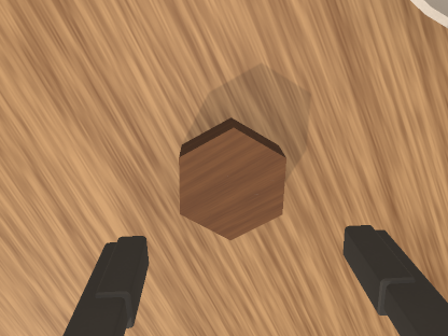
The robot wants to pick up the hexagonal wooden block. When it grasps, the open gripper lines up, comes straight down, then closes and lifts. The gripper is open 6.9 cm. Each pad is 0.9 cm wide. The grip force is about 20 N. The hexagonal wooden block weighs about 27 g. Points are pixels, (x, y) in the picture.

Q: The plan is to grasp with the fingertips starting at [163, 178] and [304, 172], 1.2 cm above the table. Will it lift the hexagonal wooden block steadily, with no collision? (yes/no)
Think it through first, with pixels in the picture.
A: Way in: clear.
The fingers overlap it by 0.9 cm from their tips.
Width at the pads: 4.9 cm
Once gripped, the pads press on it head-on.
Weight: about 27 g
Center of mass: [230, 178], 0.2 cm horizontally from the middle of where it's gripped
The pads can hold that.
Answer: yes
